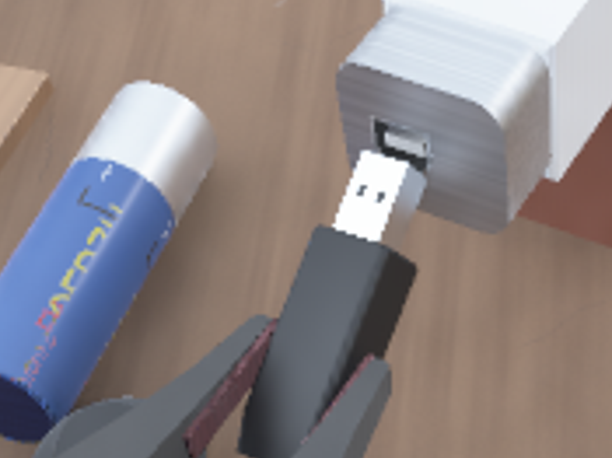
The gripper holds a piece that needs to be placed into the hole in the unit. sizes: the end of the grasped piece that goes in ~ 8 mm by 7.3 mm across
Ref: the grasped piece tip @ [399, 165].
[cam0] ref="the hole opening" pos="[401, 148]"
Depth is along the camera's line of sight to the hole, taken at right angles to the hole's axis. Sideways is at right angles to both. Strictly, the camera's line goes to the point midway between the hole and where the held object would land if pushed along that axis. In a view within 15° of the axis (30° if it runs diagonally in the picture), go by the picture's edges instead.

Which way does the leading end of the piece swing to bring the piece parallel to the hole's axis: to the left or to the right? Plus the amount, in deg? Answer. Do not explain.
Right, 16 degrees

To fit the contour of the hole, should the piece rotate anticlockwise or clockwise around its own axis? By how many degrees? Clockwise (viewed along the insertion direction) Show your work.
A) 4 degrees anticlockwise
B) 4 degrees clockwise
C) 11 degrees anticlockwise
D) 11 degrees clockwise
Across its leading end, its midline runs from [377, 159] to [421, 171]
Matched to the hole, that would run from [374, 157] to [423, 173]
So it's rolled about 11° anticlockwise
Answer: D

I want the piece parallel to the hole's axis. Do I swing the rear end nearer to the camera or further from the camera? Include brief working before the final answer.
If it were straight, the piece would be seen about 52° from end-on
It's seen about 80° from end-on
Its rear end leans 80 - 52 = 28° further from the camera, so its leading end points nearer to the camera
Answer: Nearer
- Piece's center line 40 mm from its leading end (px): [296, 428]
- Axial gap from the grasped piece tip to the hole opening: 2.1 mm
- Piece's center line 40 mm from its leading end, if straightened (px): [246, 361]
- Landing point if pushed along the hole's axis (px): [406, 155]
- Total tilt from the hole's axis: 31 degrees
